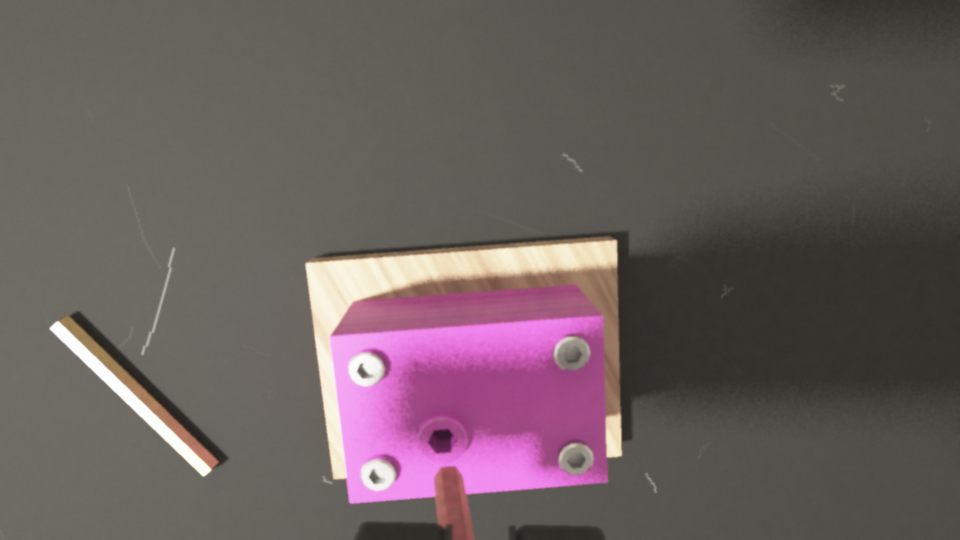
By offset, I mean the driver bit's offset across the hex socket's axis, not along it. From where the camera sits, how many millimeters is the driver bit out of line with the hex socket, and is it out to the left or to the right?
1.1 mm, to the right
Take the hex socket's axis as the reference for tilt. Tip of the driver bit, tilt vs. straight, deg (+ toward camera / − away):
6°
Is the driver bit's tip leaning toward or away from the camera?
It's leaning toward the camera.
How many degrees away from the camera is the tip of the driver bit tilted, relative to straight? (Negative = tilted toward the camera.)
-6°
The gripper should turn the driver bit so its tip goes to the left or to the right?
So the tip goes to the right.
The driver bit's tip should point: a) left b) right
b
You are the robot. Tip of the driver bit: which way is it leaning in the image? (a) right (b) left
b
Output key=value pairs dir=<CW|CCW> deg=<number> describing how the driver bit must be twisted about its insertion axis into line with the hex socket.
dir=CCW deg=4
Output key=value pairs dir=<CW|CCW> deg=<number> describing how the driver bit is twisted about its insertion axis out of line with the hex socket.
dir=CW deg=4
